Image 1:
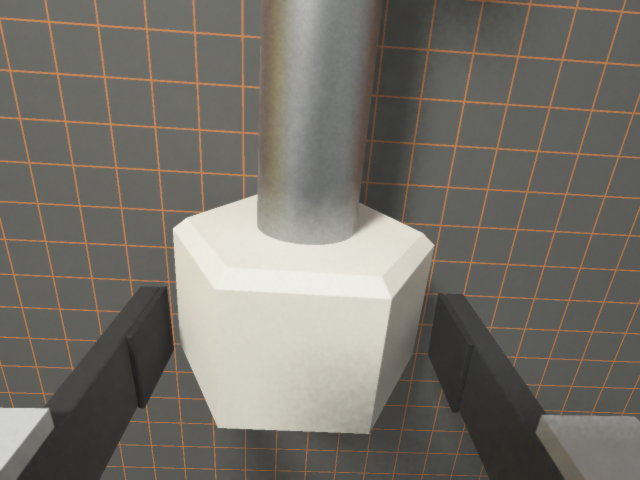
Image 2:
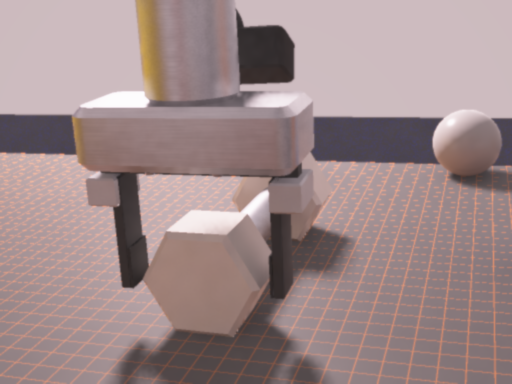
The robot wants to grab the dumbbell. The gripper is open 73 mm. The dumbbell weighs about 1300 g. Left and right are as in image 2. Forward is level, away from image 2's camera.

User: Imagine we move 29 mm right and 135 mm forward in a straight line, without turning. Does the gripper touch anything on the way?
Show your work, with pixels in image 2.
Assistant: Path of the gripper's tip: (207, 285) to (260, 203)
Height above the table: 25 mm to 25 mm
After 120 mm, a finger hits the dumbbell at (316, 204).
Answer: Yes.
